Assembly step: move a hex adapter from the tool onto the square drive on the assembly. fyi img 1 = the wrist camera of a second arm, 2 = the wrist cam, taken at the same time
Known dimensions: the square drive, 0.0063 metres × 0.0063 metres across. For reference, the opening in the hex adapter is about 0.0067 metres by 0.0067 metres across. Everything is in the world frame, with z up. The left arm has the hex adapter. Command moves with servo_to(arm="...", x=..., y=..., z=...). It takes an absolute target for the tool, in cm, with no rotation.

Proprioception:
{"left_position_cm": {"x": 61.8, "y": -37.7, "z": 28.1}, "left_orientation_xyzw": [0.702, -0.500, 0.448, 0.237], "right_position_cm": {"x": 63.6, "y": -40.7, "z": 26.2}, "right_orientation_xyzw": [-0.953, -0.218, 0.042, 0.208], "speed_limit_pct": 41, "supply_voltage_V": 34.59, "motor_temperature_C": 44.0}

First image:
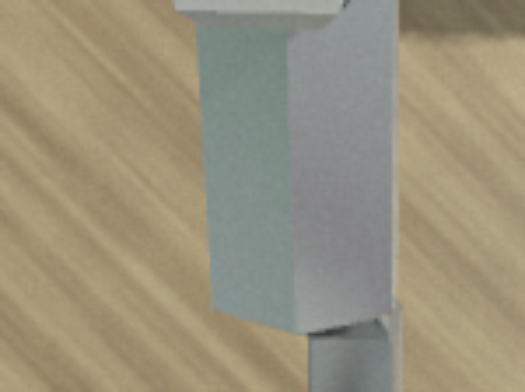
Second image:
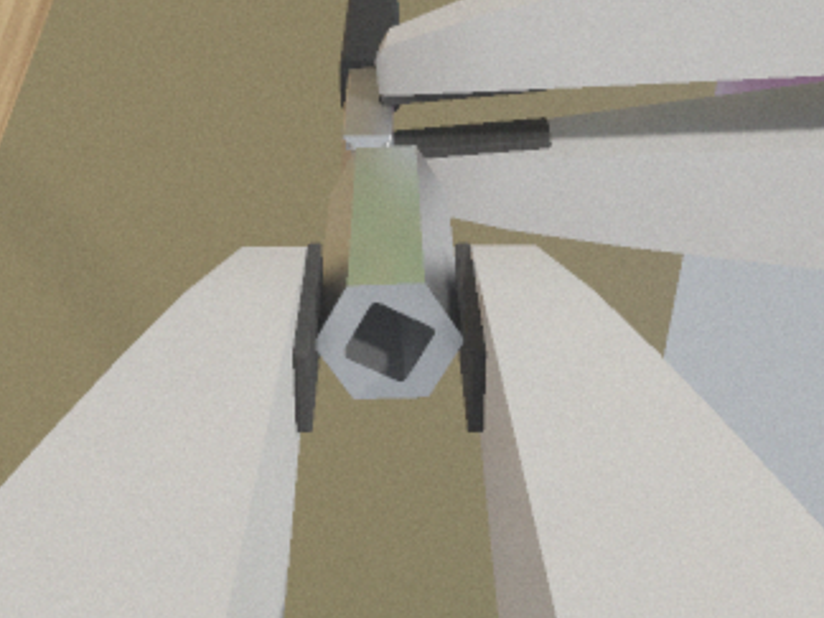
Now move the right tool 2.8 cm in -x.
servo_to(arm="right", x=60.8, y=-40.7, z=26.2)
